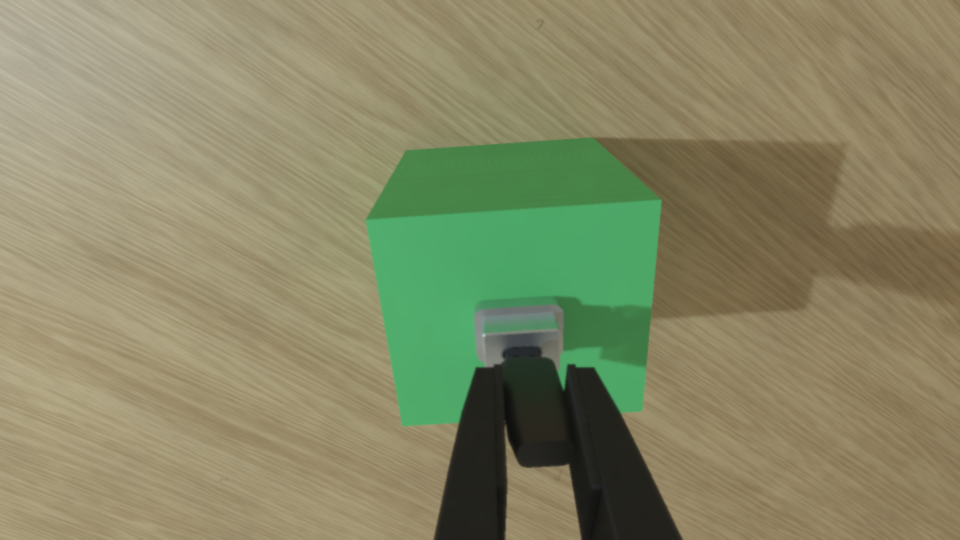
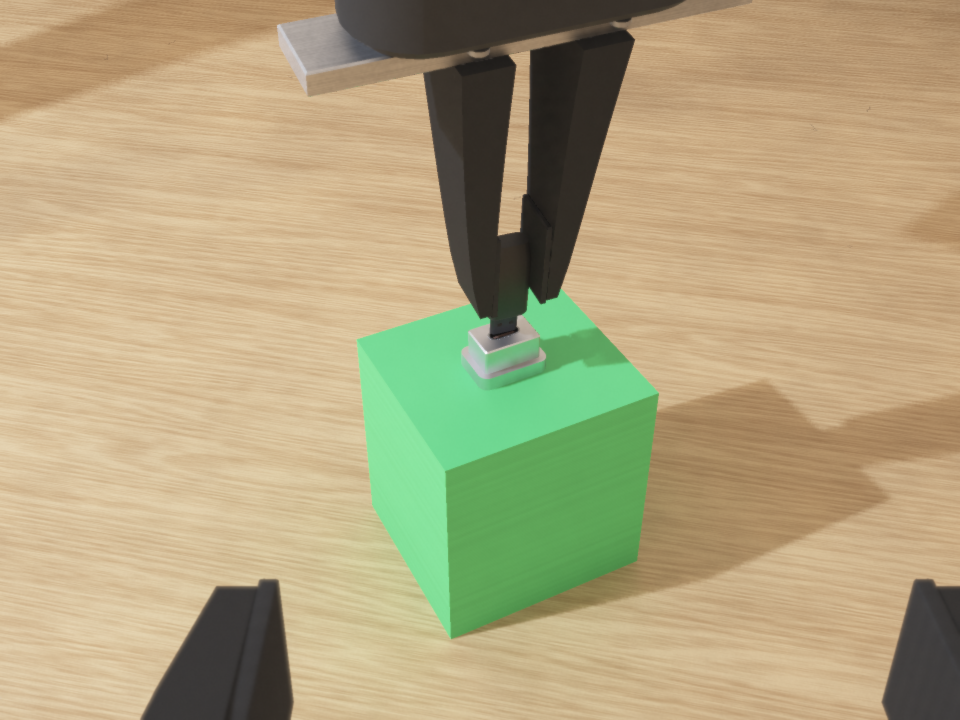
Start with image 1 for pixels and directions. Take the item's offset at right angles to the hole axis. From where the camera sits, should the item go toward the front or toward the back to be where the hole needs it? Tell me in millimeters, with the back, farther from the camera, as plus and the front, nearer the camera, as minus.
+0.7 mm

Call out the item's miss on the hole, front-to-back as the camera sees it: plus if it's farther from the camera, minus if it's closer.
-0.7 mm

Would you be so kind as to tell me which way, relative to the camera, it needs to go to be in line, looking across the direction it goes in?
Away from the camera

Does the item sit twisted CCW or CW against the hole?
It sits twisted 4° CW.

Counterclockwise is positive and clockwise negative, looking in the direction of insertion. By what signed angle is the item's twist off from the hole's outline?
-4°

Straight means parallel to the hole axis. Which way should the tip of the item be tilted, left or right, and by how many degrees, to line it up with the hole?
Right, 3 degrees

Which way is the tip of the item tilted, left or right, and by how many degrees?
Left, 3 degrees
